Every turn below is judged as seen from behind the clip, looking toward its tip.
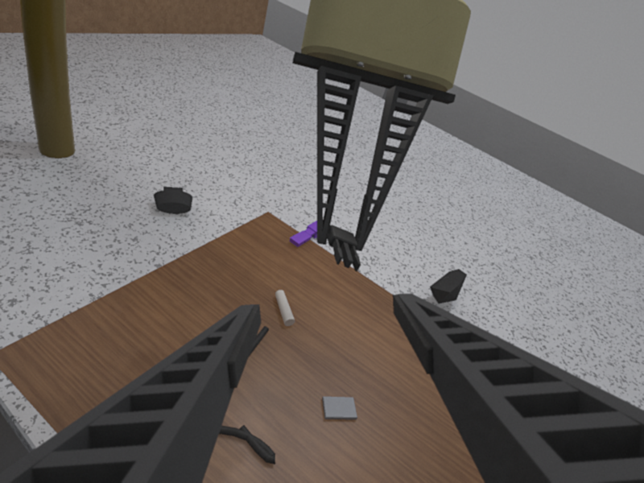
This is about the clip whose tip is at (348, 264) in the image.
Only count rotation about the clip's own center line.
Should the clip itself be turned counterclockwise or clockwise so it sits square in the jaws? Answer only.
clockwise
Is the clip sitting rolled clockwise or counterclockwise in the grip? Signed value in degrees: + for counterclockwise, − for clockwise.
+12
